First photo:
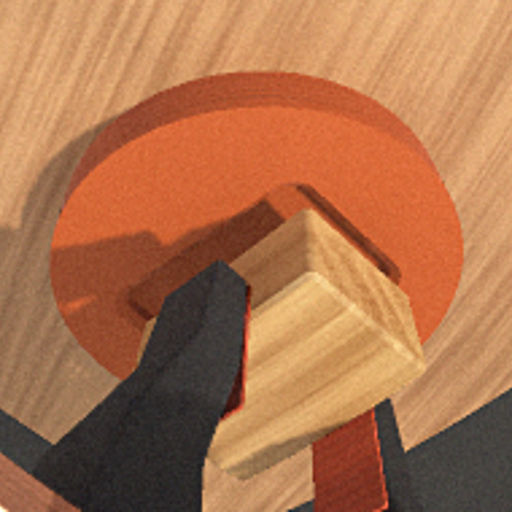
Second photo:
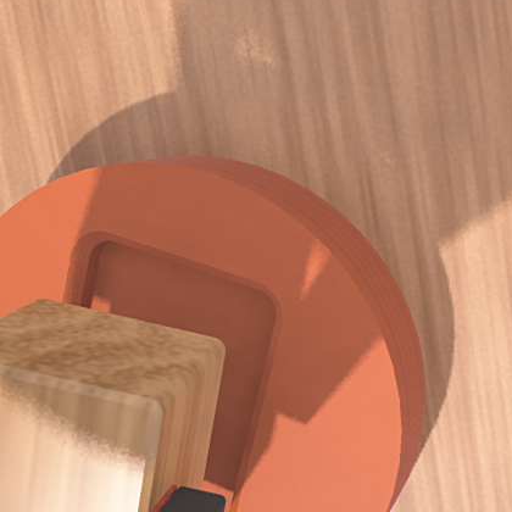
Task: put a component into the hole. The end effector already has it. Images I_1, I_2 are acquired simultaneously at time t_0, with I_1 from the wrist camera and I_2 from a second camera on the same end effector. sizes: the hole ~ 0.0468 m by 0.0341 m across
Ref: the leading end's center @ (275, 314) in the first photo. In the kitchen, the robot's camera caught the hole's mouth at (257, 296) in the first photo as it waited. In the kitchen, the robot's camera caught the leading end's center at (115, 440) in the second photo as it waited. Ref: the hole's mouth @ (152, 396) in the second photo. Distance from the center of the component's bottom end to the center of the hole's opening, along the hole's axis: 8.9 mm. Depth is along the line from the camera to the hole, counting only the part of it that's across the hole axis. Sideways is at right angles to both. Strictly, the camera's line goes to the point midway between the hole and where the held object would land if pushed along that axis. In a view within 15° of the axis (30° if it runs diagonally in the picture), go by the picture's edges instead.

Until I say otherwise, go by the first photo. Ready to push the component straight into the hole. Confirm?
Not yet. Swing the component's back end 4 deg right and 7 deg away from the camera, pivoting on its leading end. Turn it 2 deg clockwise, as seen from its back end. Move the component 3.1 mm left and 2.4 mm away from the camera. Then guide it straight in.
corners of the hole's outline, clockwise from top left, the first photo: (116, 303), (294, 183), (399, 279), (226, 385)
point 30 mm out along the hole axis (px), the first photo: (266, 403)
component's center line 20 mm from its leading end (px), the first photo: (274, 379)
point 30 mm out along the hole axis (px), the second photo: (18, 480)
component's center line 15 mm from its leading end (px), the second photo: (61, 491)
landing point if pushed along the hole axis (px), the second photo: (148, 417)
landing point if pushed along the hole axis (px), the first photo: (272, 285)

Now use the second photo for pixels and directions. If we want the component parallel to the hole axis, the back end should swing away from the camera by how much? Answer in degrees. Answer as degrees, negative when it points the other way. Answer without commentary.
+4

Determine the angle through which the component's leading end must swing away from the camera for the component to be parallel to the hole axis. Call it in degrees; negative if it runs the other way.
-4
